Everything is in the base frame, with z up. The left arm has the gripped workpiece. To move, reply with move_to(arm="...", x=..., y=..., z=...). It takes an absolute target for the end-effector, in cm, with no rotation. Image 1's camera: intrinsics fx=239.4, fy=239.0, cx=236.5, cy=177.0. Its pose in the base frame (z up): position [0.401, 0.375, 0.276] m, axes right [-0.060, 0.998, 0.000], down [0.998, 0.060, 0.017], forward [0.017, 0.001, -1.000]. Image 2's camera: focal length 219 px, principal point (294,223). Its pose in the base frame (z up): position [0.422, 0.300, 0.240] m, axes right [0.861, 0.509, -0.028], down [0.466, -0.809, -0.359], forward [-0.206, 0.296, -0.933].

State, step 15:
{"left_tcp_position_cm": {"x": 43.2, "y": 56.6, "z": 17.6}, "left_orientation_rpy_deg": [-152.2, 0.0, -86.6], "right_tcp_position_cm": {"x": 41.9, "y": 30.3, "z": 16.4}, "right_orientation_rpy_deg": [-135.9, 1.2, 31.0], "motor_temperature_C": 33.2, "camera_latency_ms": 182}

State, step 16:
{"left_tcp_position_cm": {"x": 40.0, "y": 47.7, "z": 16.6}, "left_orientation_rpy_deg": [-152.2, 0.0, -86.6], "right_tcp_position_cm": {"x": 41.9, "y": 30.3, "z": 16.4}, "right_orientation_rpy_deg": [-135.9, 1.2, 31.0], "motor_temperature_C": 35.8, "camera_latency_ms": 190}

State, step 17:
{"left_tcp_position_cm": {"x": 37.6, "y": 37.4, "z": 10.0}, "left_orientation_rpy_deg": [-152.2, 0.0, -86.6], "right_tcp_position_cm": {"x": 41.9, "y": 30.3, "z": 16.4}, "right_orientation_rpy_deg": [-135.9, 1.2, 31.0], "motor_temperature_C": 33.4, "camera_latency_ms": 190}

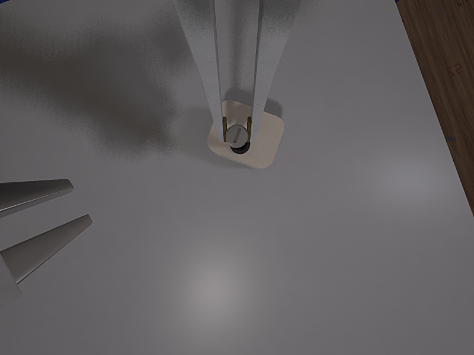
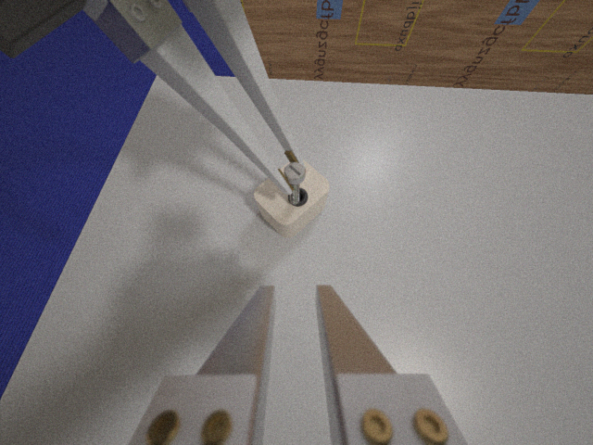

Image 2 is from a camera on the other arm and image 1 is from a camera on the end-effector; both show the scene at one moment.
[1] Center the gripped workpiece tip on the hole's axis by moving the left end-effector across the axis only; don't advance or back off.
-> move_to(arm="left", x=37.6, y=38.0, z=10.0)
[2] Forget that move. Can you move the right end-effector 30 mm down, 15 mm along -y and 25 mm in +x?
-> move_to(arm="right", x=44.4, y=28.8, z=13.4)
